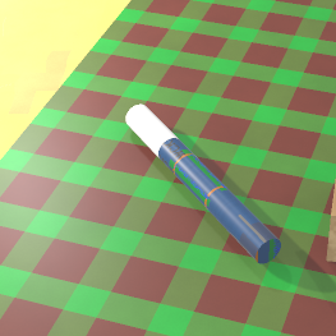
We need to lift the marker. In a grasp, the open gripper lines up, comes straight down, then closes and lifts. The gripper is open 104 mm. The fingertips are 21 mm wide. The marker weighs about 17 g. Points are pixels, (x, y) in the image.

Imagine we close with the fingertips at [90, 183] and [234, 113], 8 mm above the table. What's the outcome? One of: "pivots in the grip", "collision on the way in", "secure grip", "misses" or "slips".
secure grip
